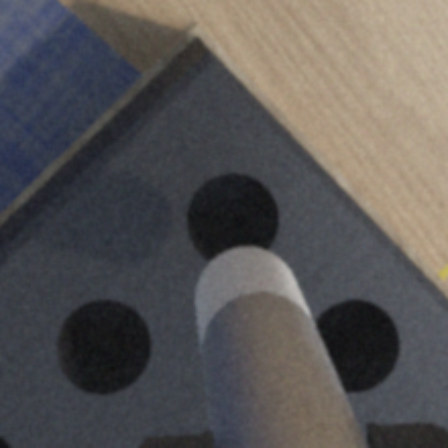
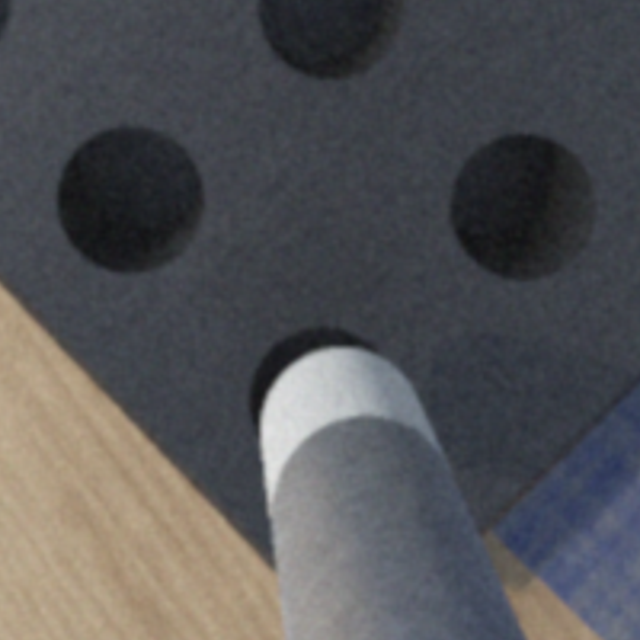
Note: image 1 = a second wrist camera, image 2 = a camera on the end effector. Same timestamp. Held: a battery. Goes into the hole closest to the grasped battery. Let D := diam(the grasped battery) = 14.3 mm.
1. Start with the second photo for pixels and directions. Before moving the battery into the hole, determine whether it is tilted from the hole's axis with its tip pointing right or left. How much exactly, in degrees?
left, 1.0°
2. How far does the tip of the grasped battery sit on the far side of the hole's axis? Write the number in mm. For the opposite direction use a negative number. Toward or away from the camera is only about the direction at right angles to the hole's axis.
-4.6
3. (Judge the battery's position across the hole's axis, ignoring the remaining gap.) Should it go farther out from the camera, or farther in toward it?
Farther out from the camera, 4.6 mm.
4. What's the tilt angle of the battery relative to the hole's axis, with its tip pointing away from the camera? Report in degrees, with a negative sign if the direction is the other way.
-0.3
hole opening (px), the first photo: (232, 220)
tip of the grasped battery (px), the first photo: (246, 297)
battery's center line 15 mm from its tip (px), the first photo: (261, 353)
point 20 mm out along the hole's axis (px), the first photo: (250, 270)
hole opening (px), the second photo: (323, 401)
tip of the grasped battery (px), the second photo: (341, 427)
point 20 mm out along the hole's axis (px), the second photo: (342, 495)
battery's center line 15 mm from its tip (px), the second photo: (365, 512)
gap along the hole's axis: 17.5 mm
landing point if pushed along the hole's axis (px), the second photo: (324, 355)
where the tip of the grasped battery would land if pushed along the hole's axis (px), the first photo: (231, 249)
